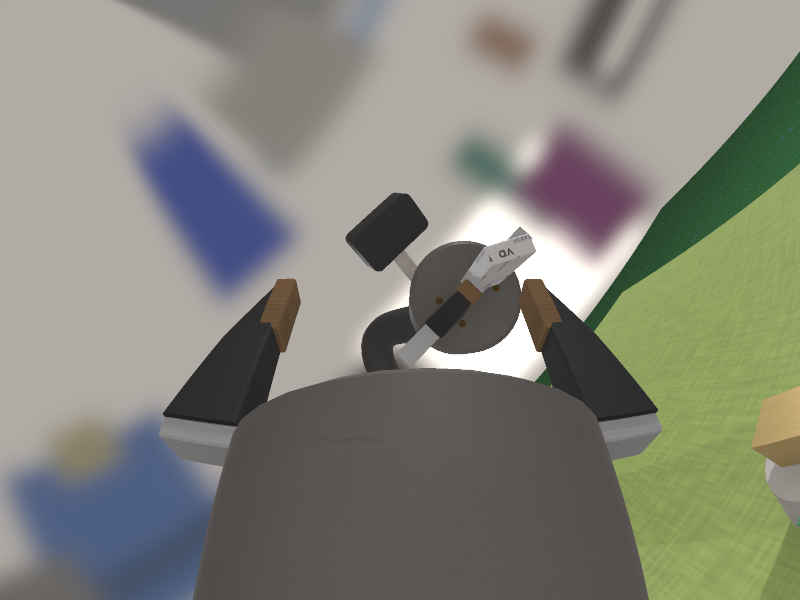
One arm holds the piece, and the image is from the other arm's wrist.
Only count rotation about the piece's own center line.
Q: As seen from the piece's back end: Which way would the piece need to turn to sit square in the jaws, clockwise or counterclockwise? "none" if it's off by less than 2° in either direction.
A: Clockwise
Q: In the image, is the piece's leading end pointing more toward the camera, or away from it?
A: Toward
